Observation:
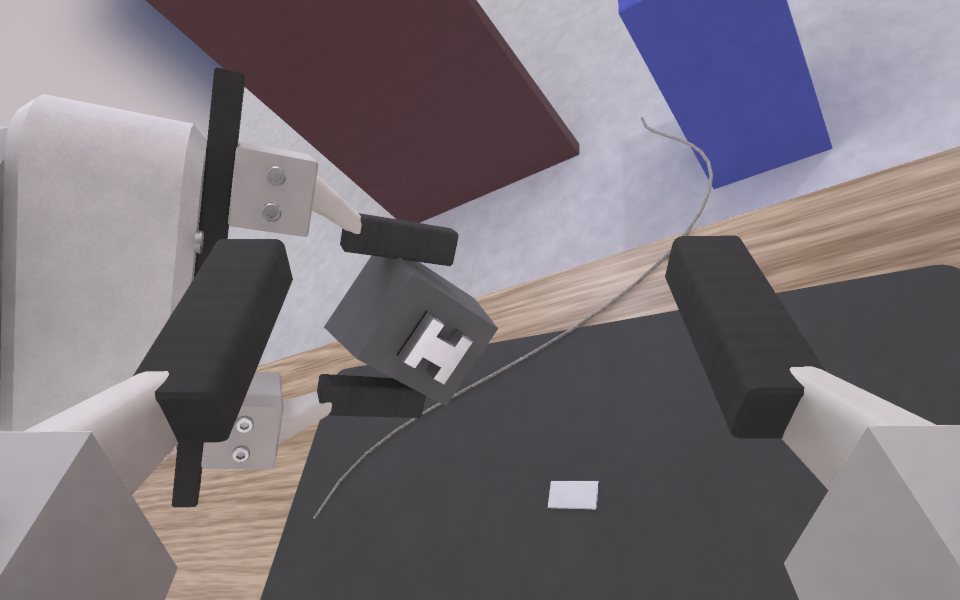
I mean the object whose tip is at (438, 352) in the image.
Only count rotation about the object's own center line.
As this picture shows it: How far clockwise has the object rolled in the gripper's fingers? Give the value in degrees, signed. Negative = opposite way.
25
